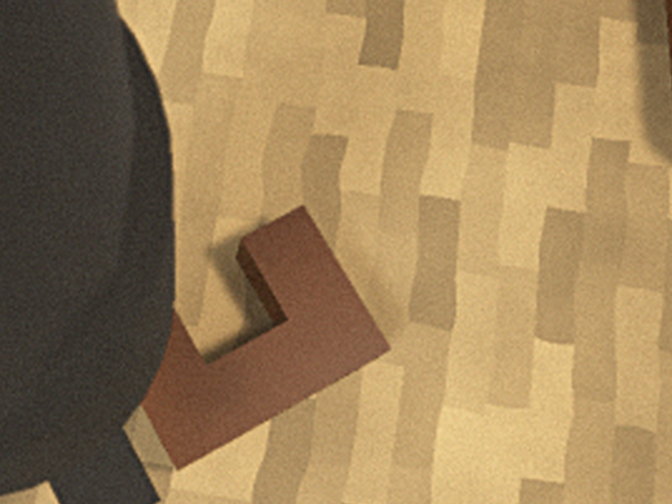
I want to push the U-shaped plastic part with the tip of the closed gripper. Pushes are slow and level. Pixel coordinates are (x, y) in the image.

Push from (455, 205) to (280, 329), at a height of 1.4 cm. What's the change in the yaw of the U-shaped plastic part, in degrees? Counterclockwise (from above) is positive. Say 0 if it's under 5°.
0
